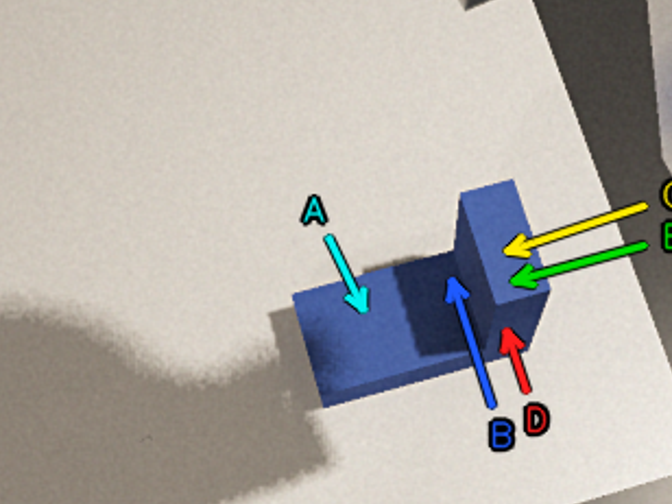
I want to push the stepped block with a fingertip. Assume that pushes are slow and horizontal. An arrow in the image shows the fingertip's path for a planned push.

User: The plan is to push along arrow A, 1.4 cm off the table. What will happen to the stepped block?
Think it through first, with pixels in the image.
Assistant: The push goes from (328, 237) to (363, 309).
In the image, it goes mostly down.
The center of mass is at (441, 304). Projected to the push's height, it's at (441, 309).
The push's line passes left of the center of mass.
Pushing down, left of the center of mass, turns it counterclockwise.
Answer: It slides, and turns counterclockwise by about 25° (seen from above).
